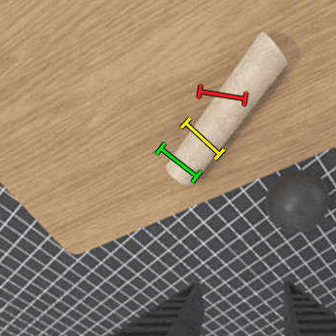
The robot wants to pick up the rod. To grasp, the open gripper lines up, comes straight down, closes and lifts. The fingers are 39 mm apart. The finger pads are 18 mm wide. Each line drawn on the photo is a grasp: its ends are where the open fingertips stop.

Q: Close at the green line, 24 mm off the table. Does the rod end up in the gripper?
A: No.
